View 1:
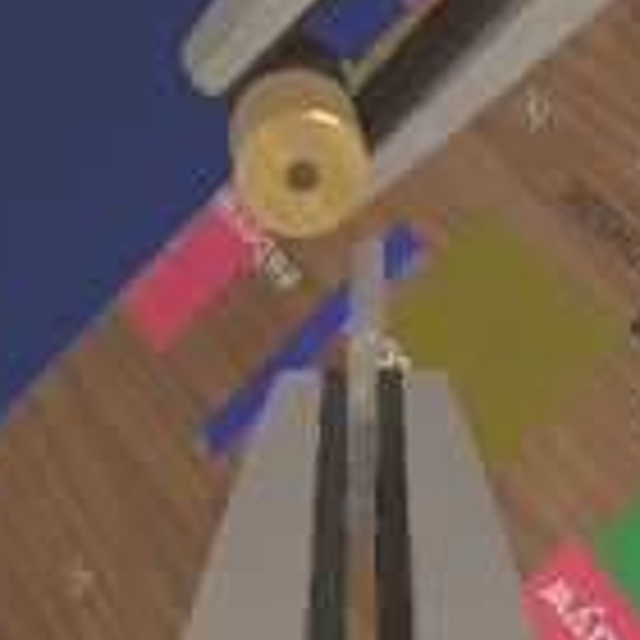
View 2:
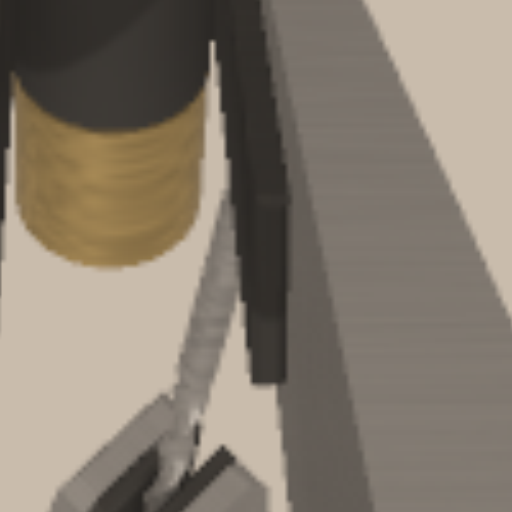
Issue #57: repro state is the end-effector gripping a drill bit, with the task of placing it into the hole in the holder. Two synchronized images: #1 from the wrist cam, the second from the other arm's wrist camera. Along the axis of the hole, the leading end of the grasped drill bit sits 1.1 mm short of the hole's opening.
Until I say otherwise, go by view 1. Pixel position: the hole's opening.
(302, 176)

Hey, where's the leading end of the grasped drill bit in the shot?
(368, 250)

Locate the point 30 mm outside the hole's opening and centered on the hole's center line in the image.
(324, 301)

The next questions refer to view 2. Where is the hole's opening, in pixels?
(108, 195)

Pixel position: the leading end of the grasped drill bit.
(244, 195)

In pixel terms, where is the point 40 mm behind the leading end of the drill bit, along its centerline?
(169, 469)

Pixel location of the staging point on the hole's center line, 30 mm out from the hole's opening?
(101, 428)

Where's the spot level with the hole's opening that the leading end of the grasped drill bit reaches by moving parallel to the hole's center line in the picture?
(245, 186)

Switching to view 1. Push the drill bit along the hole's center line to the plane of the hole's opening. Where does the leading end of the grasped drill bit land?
(367, 246)

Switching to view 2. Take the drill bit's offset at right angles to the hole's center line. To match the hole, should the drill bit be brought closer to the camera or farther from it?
Closer

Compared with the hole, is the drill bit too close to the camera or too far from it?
Too far

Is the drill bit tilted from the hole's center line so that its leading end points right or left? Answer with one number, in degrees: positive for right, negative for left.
+7

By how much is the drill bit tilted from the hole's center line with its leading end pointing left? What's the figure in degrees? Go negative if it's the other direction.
-7

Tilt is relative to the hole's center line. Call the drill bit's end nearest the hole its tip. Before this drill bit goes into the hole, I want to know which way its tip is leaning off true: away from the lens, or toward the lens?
Toward the lens

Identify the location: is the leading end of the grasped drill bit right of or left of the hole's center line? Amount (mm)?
Right, 11 mm

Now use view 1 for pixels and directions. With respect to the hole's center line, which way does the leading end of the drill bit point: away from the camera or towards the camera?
Away

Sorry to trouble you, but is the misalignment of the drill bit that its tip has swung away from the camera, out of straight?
Yes
